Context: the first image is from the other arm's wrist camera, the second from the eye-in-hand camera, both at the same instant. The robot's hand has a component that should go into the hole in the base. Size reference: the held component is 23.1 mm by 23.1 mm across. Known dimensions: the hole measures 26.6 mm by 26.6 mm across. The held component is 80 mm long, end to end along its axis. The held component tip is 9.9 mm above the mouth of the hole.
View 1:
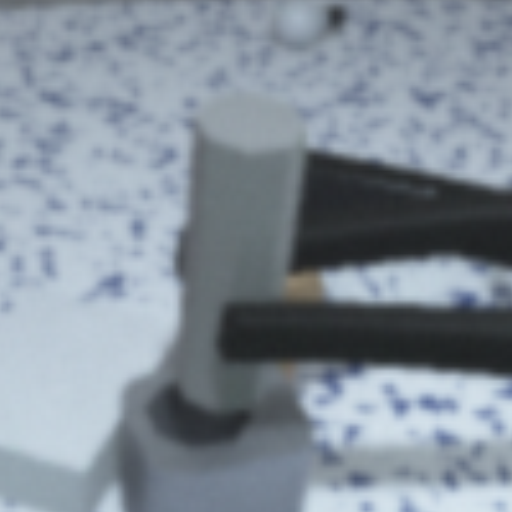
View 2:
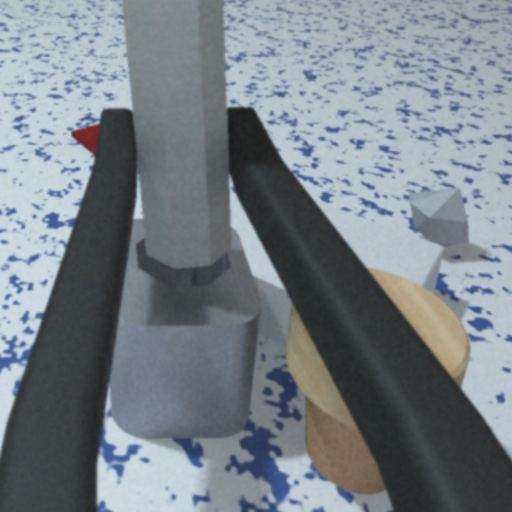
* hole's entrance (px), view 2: [182, 255]
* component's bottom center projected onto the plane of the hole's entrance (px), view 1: [220, 407]
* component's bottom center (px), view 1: [222, 379]
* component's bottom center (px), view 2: [186, 240]
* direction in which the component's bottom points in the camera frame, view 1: [-0.02, 0.60, 0.80]
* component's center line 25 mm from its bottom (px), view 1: [230, 307]

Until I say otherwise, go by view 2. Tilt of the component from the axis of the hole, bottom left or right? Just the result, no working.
right

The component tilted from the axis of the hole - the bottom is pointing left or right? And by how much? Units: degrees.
5° right
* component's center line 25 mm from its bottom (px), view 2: [181, 161]
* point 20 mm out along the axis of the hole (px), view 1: [201, 352]

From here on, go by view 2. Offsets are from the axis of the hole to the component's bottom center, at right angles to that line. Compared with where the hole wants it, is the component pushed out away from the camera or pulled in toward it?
Pulled in
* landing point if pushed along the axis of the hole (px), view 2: [185, 268]
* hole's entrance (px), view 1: [198, 412]
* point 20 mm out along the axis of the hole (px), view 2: [184, 197]

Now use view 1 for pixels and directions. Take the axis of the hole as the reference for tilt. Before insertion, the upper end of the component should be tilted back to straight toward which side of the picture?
Left

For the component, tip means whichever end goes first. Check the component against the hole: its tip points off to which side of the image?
Left

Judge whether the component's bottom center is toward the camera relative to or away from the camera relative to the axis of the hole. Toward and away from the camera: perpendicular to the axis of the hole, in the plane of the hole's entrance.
away

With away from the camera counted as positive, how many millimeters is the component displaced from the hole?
2.4 mm
